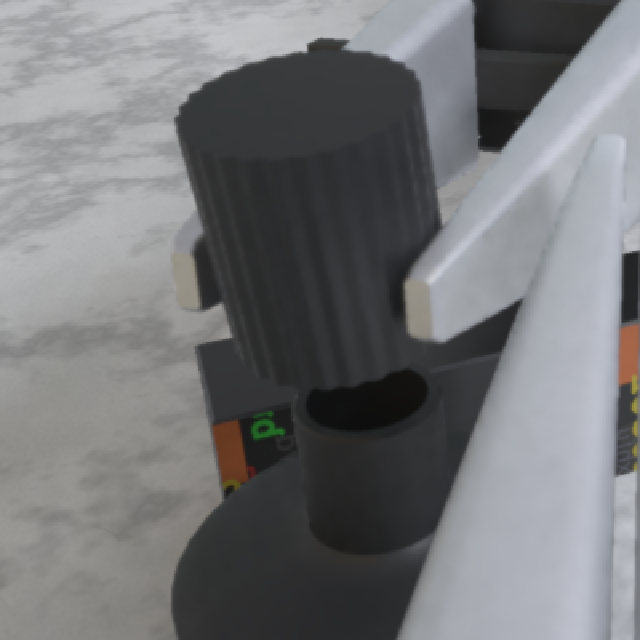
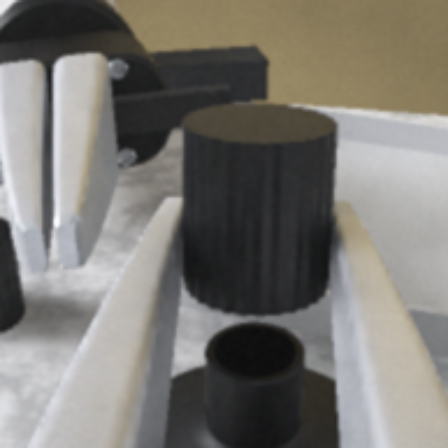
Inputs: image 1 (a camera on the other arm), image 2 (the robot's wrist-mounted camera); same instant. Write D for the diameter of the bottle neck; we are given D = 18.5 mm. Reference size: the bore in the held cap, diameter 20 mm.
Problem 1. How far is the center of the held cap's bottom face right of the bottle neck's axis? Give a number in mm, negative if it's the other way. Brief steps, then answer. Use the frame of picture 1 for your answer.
Lower end at (345, 318), bottle neck at (367, 396)
Gap along the axis ≈ 13.0 mm
Pushed straight on, it lands at (357, 410)
Its miss has a component of 11.9 px left
Scale that way ≈ 8.29 px/mm
Offset = 11.9 / 8.29 = 1.4 mm
Answer: -1.4
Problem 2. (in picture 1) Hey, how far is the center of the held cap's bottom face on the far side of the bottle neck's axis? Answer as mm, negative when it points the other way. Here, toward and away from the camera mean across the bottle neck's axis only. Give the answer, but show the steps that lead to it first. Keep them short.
Picture 1: lower end at (345, 318), bottle neck at (367, 396)
Picture 2: lower end at (256, 282), bottle neck at (255, 350)
Let g be the gap along the axis, d the offset away from picture 1's camera, and s the offset to the right in picture 1
s ≈ -1.4 mm
In picture 1 it looks 9.4 mm out along the axis: 0.84 g + 0.54 d = 9.4
In picture 2 it looks 12.1 mm out along the axis: 0.78 g - 0.54 d - 0.31 s = 12.1
Solving: g = 13.0 mm, d = -2.8 mm
Answer: -2.8
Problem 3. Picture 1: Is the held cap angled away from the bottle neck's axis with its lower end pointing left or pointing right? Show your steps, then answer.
Lower end at (345, 318)
20 mm back along its center line: (315, 174)
If it were straight, that would be at (326, 164)
The difference has a component of 11.8 px left
At about 9.26 px/mm, that's 11.8 / 9.26 = 1.3 mm
Its back end leans asin(1.3 / 20) = 4° that way, so its lower end points right
Answer: right
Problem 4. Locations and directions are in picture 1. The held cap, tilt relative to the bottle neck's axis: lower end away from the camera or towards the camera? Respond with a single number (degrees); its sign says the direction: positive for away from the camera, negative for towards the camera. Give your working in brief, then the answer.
If it were straight, the held cap would be seen about 61° from end-on
It's seen about 54° from end-on
Its back end leans 61 - 54 = 7° towards the camera, so its lower end points away from the camera
Answer: 7
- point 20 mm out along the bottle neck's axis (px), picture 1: (350, 254)
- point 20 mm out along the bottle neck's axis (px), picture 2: (257, 257)
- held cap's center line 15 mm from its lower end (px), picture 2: (258, 202)
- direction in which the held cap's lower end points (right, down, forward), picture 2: [-0.03, 0.92, 0.38]
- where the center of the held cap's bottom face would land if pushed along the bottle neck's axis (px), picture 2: (254, 340)
